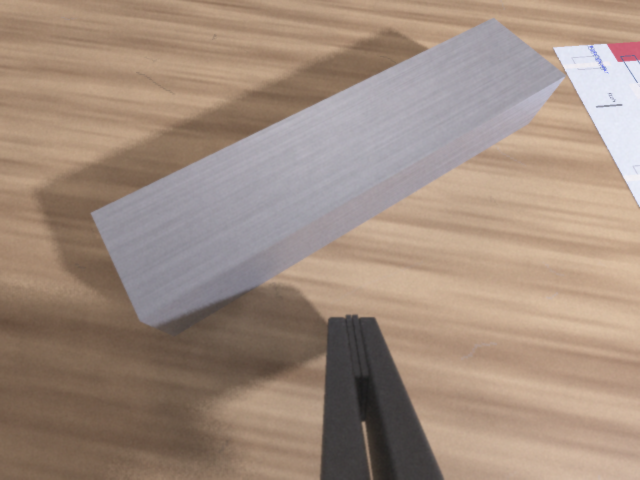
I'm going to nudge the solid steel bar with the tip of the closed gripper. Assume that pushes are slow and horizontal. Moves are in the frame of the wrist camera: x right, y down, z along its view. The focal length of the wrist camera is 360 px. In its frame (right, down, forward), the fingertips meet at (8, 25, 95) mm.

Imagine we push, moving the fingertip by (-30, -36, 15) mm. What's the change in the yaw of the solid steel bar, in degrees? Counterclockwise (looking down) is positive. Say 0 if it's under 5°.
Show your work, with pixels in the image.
The push goes from (350, 335) to (250, 206).
In the image, it goes mostly up.
The center of mass is at (351, 159). Projected to the push's height, it's at (350, 163).
The push's line passes left of the center of mass.
Pushing up, left of the center of mass, turns it clockwise.
Answer: -18

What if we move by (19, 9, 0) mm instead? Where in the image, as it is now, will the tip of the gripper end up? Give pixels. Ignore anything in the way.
(423, 370)

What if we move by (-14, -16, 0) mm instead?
(298, 274)
